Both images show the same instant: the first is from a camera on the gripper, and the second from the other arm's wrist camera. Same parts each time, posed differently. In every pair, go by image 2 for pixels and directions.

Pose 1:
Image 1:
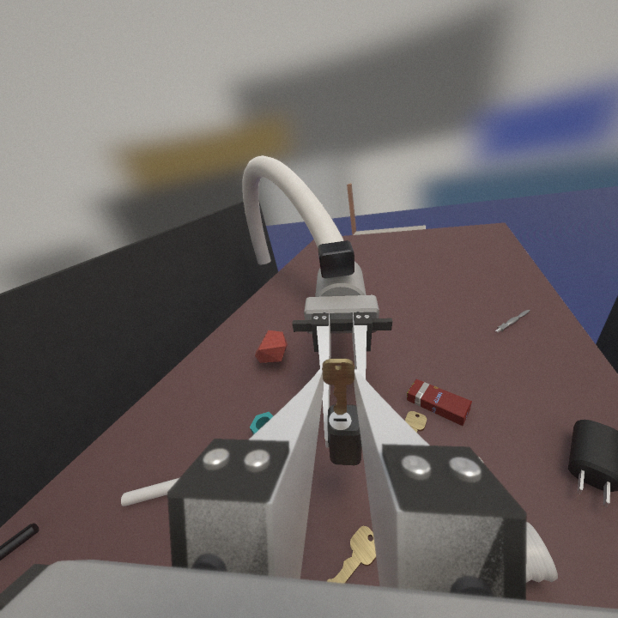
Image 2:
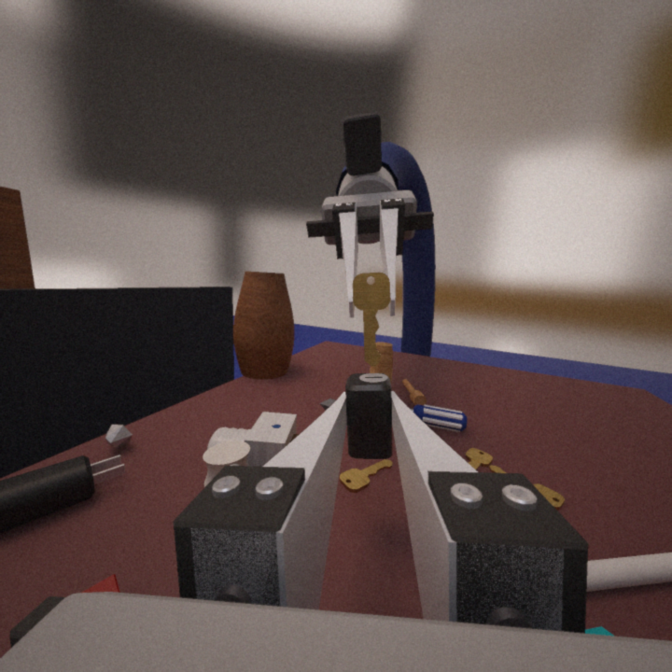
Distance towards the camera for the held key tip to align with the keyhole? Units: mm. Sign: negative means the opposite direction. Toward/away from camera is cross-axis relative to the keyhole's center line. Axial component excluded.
0.0

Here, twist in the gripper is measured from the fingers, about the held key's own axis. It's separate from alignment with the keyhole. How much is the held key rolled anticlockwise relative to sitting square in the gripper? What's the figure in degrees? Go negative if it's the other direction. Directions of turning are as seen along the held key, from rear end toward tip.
0

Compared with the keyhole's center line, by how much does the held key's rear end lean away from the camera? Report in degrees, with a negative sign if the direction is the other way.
0

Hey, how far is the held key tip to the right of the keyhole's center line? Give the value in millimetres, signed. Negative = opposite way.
0.0
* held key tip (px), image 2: (373, 365)
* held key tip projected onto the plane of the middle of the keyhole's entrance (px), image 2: (373, 377)
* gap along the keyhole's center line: 6.5 mm

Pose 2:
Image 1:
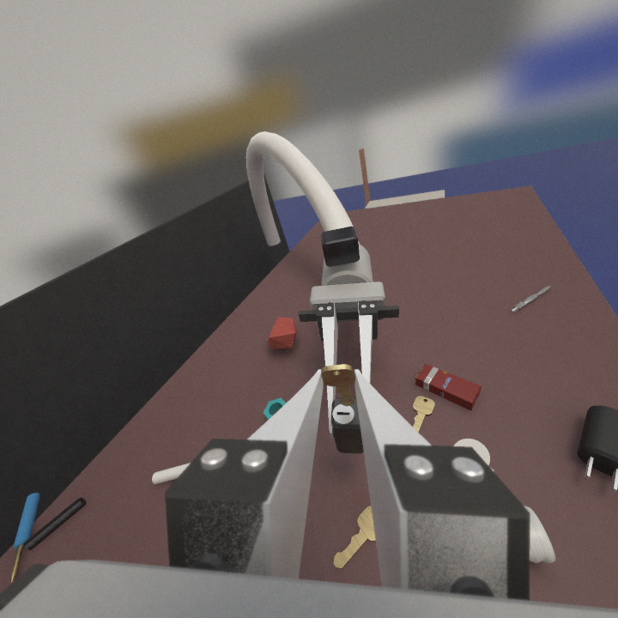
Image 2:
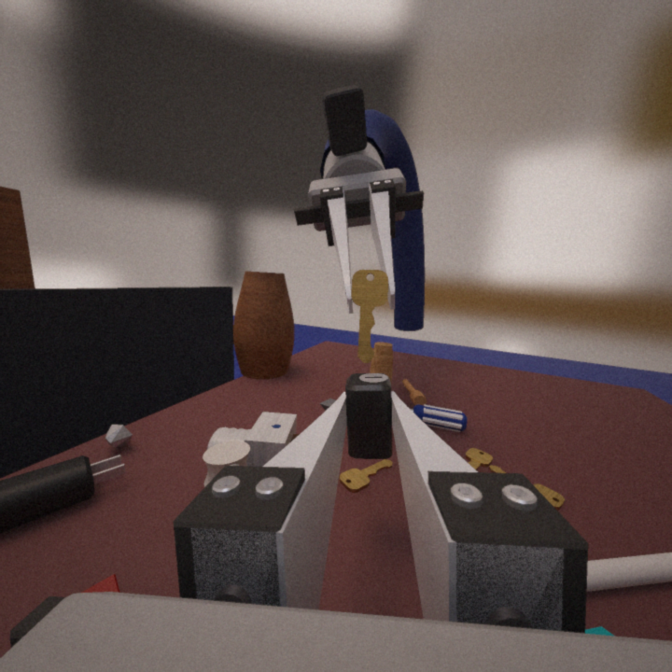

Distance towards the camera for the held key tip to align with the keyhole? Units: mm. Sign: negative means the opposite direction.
-1.5

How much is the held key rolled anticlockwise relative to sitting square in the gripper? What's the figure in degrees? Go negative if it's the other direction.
1

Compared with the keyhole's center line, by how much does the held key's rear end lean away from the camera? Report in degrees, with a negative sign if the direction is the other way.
8

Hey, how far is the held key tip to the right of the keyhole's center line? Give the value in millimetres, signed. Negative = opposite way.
-3.7
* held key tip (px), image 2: (366, 362)
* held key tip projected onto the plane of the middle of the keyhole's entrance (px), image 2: (366, 378)
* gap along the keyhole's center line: 8.6 mm

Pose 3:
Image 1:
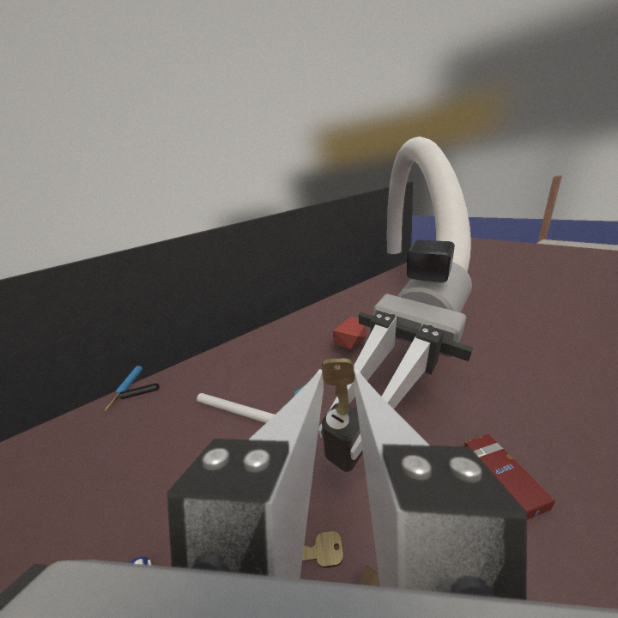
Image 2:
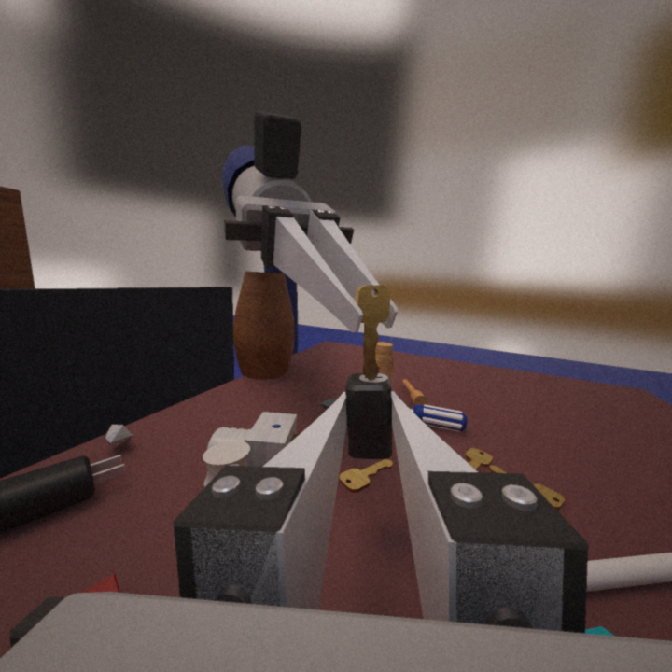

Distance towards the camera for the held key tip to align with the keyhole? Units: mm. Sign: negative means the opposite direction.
-4.5

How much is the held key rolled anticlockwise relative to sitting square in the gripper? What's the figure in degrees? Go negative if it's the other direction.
-1

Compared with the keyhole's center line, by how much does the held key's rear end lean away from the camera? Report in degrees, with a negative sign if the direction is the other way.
1

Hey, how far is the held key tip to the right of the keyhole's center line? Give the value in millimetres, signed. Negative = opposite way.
-1.1
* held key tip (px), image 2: (371, 379)
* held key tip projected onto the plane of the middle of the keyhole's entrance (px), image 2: (371, 380)
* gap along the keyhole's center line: 0.4 mm
